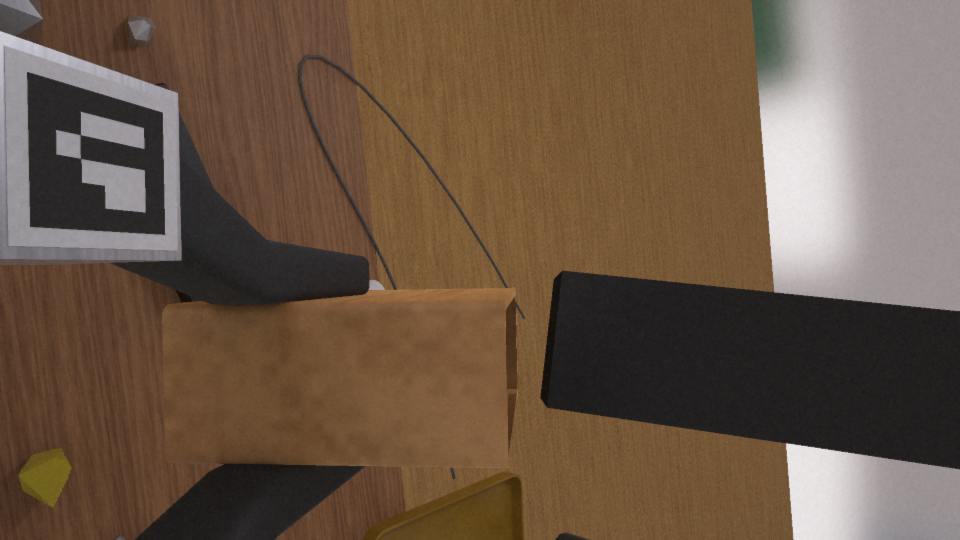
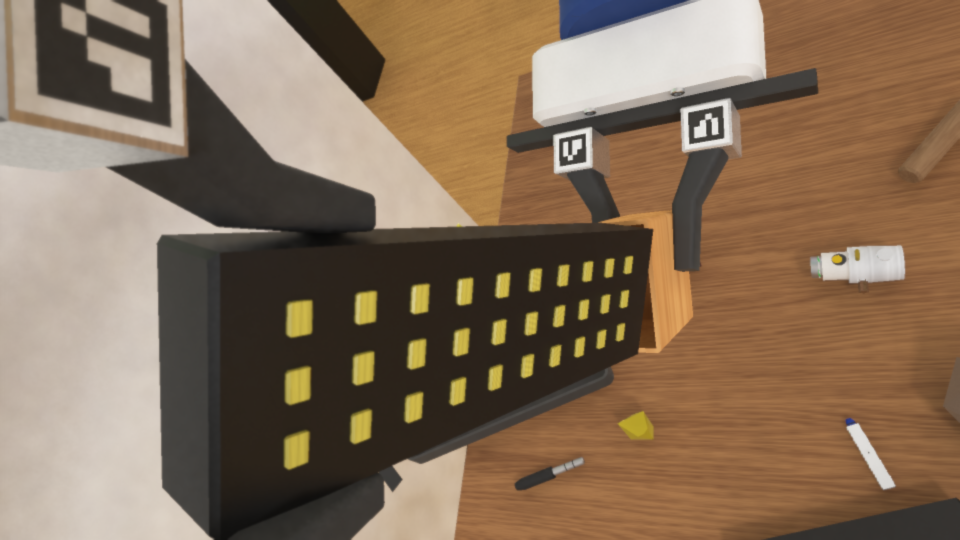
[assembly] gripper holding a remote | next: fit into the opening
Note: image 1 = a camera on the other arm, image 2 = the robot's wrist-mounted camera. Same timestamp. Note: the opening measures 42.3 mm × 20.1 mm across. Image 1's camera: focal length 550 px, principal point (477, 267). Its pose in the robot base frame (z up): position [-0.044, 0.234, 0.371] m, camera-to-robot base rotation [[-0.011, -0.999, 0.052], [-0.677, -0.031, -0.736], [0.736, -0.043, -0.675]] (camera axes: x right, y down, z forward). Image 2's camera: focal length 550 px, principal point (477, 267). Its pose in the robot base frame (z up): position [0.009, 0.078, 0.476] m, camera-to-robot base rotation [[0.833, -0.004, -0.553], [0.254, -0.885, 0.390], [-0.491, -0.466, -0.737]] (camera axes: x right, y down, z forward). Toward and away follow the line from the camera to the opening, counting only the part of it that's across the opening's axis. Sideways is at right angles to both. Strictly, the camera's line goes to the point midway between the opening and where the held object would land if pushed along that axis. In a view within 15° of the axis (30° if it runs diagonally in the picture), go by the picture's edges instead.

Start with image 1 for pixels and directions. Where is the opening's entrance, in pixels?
(512, 358)
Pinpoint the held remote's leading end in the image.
(551, 346)
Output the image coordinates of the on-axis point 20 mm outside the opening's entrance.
(629, 357)
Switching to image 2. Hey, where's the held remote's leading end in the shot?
(620, 287)
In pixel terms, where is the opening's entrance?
(620, 288)
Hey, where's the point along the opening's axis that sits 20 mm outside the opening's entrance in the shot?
(600, 299)
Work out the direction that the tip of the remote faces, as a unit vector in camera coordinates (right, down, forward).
[0.65, -0.08, 0.76]
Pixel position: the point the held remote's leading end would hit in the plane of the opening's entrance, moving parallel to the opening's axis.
(626, 283)
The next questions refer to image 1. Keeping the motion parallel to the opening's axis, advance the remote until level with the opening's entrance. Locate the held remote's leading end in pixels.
(512, 346)
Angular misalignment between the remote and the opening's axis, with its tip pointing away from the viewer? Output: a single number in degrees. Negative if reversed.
4
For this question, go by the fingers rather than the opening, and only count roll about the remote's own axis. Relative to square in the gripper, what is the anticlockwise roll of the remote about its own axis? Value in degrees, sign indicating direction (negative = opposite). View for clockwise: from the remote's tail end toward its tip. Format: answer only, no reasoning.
-10
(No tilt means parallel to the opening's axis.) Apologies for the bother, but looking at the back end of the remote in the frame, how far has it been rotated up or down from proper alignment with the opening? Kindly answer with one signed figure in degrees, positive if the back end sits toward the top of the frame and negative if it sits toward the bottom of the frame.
-8°
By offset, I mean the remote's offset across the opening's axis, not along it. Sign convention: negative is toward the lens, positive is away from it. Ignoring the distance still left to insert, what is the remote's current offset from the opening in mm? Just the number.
-1.9
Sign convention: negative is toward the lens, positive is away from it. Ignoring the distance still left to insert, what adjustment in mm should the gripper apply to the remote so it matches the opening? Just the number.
1.9
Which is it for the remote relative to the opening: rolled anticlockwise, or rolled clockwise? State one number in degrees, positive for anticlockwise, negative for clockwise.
-11
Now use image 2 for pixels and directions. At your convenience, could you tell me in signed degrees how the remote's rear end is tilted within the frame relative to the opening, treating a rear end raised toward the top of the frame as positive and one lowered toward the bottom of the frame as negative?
+8°
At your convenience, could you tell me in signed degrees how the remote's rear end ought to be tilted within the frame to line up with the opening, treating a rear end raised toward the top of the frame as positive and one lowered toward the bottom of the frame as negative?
-8°
